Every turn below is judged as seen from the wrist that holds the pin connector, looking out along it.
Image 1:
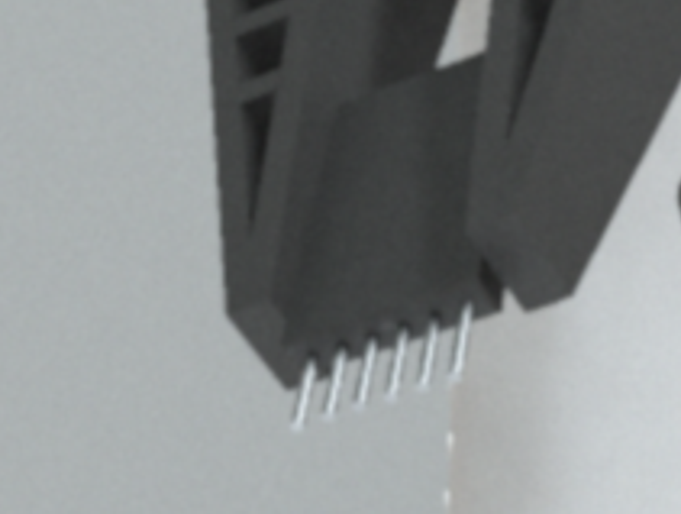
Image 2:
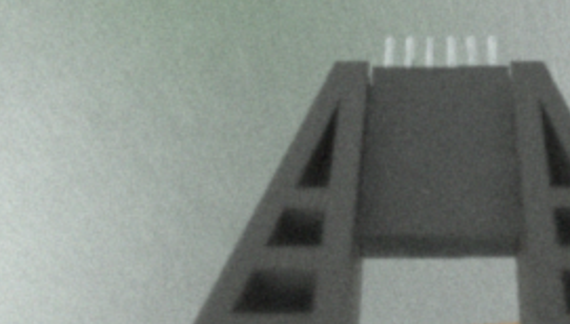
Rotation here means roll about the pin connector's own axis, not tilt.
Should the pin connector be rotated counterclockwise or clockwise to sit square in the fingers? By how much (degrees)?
1 degree clockwise
